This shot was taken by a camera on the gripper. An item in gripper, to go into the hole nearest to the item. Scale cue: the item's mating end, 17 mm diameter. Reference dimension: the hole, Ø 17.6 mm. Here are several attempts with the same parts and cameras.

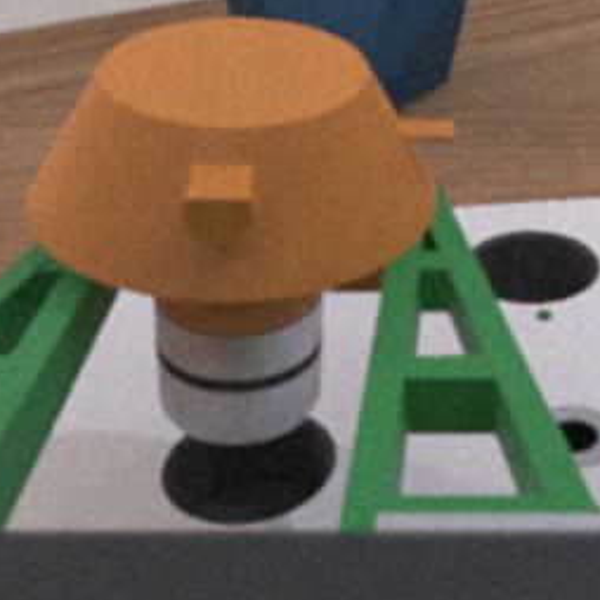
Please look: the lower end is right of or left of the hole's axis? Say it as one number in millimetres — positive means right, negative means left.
0

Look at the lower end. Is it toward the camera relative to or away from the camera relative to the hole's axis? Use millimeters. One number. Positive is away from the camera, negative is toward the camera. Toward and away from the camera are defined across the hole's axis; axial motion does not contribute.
0

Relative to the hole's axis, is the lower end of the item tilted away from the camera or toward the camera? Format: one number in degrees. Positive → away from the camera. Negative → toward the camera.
2

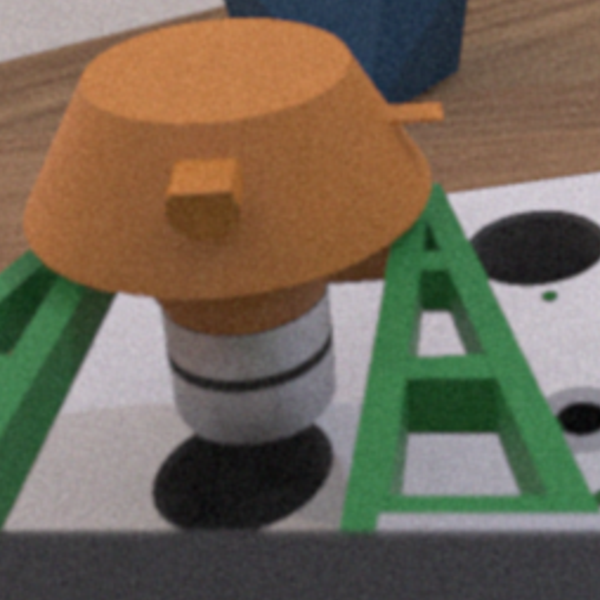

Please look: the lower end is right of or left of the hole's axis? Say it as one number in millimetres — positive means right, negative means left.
3

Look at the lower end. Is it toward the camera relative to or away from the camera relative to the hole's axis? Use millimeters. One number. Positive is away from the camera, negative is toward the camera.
4

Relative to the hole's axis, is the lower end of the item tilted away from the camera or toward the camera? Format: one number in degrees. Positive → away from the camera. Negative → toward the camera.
2

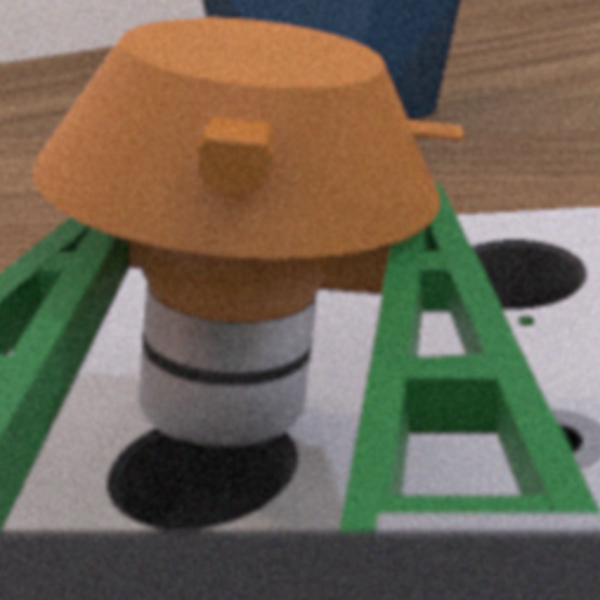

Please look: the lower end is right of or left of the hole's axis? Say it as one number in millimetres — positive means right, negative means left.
3

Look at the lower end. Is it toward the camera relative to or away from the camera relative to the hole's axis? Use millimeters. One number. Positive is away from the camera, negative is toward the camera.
4

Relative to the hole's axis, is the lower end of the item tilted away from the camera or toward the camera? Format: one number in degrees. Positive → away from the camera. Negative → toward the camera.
-3

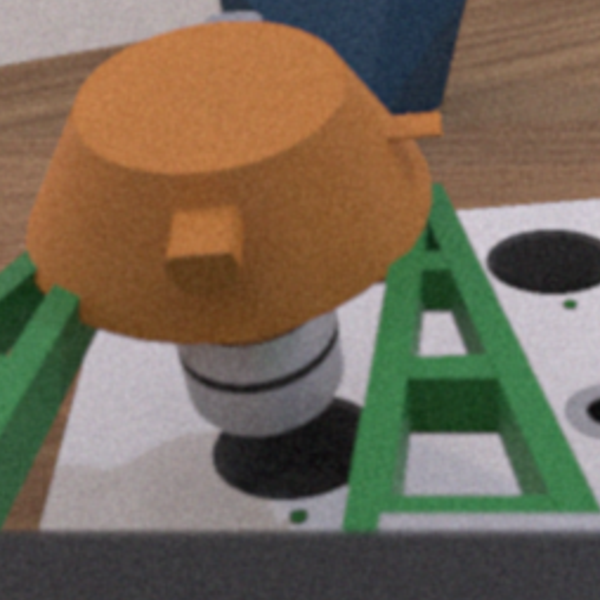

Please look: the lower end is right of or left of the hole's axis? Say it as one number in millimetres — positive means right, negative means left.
-3

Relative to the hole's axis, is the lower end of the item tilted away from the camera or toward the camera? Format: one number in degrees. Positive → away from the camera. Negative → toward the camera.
12

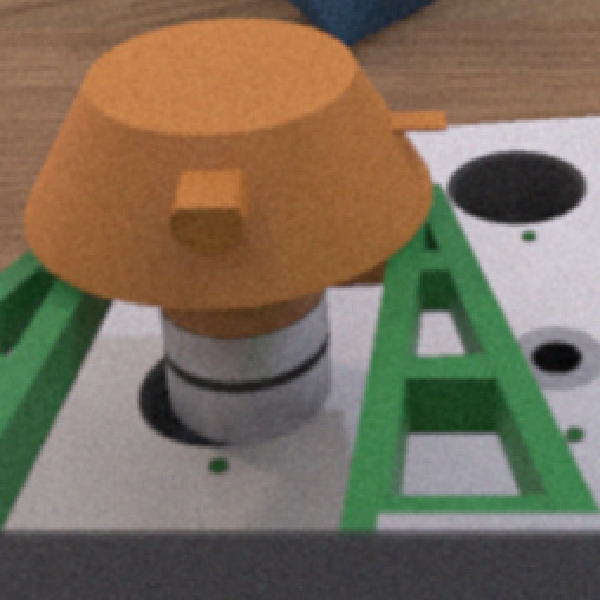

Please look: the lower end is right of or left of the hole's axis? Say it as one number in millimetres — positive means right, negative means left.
2

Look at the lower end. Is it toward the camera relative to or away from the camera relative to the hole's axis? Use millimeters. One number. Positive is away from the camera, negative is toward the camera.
-2

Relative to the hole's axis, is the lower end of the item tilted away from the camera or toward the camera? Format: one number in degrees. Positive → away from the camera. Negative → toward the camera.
-1

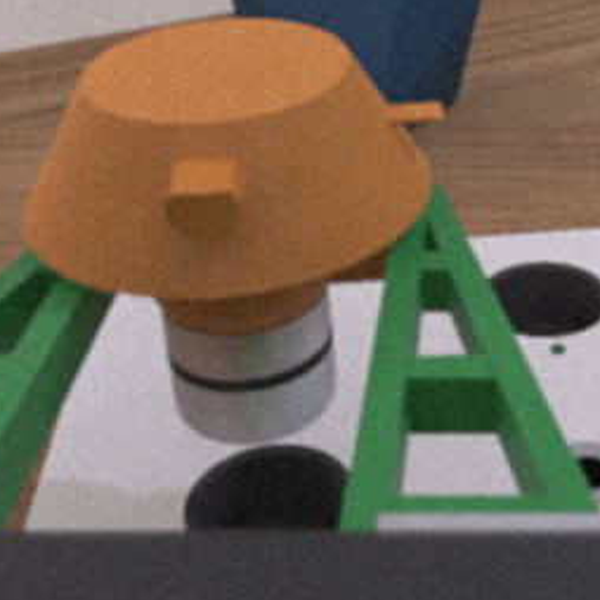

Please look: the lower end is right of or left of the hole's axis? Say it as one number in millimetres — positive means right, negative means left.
0

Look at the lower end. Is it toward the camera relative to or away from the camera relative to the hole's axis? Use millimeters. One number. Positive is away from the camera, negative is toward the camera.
0

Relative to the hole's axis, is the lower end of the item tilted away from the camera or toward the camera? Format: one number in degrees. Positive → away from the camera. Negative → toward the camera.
0
